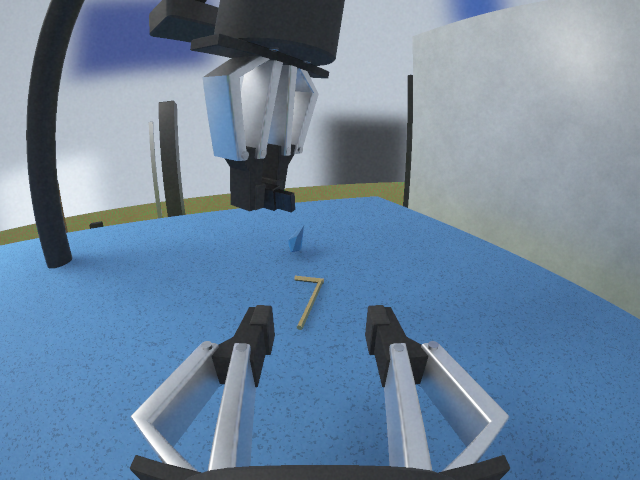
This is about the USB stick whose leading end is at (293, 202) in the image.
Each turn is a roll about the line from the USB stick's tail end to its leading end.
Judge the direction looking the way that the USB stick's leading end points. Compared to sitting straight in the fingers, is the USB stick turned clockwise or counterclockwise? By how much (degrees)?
13° clockwise

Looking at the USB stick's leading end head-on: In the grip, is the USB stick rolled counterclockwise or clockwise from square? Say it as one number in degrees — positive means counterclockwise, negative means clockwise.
13

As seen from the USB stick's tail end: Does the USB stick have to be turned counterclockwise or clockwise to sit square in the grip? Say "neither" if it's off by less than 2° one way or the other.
Counterclockwise

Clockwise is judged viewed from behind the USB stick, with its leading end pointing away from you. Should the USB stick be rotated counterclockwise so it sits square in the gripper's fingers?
Yes
